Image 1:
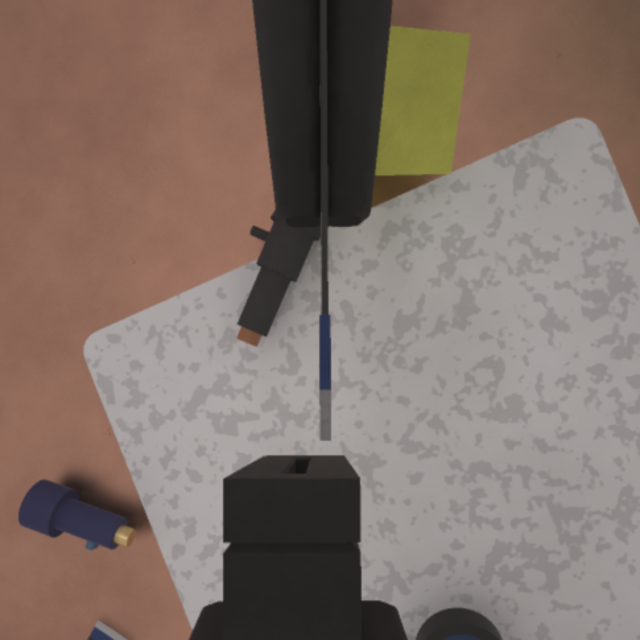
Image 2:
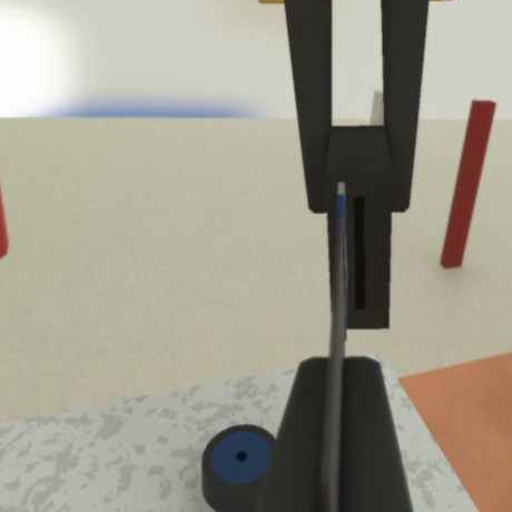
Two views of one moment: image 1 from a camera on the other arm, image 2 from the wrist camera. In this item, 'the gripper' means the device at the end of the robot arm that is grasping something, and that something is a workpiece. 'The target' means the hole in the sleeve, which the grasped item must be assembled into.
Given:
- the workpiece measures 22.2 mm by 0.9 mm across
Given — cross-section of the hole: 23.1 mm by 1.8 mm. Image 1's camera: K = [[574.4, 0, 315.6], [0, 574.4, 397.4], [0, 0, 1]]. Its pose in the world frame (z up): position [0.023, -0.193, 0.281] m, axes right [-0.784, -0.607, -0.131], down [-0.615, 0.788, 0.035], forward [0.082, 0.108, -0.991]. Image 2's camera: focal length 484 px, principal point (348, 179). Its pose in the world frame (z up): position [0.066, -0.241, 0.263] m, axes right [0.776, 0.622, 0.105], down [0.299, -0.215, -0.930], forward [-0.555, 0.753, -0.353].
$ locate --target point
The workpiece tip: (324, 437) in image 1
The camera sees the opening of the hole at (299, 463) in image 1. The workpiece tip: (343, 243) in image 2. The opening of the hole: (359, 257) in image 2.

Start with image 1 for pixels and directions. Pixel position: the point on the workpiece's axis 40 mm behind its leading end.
(322, 41)

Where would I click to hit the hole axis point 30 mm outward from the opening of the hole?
(298, 186)

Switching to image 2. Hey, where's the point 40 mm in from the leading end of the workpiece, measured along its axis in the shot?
(333, 490)

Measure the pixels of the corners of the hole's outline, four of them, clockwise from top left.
(353, 198), (364, 198), (365, 310), (355, 310)

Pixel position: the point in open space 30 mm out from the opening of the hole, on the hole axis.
(362, 404)

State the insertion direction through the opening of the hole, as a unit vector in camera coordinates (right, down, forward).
[0.01, -0.43, 0.90]

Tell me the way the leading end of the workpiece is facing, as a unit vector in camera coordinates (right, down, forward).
[0.01, -0.43, 0.90]

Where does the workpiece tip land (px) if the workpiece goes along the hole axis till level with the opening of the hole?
(343, 234)

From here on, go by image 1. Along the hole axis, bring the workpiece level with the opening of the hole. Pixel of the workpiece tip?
(325, 467)

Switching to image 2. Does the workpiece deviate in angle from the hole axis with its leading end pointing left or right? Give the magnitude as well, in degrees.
0°

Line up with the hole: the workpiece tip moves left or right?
Right

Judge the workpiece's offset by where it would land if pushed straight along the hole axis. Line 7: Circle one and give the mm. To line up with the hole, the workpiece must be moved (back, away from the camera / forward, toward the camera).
Back, away from the camera, 4.6 mm

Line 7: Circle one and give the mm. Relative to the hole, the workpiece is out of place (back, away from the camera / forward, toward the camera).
Forward, toward the camera, 4.6 mm
